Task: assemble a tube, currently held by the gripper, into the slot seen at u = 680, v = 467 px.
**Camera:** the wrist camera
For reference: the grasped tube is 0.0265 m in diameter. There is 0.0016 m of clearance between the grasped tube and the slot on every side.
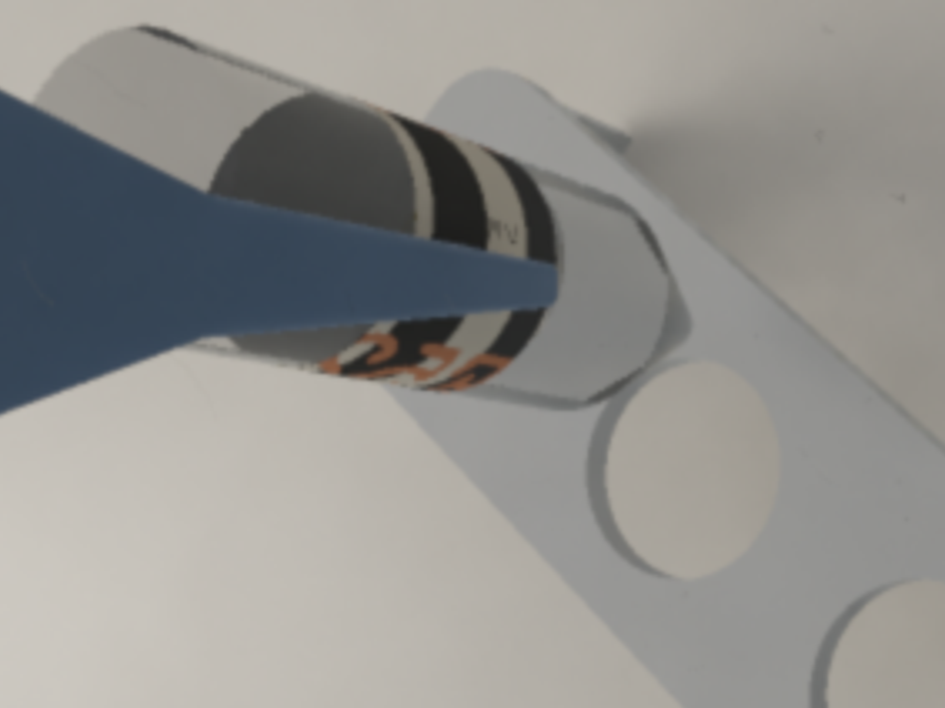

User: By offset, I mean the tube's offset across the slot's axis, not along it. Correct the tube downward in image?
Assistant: Yes

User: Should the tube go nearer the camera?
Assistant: No

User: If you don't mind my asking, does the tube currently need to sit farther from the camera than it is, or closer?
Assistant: farther

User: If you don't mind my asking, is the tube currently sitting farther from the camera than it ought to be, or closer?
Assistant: closer
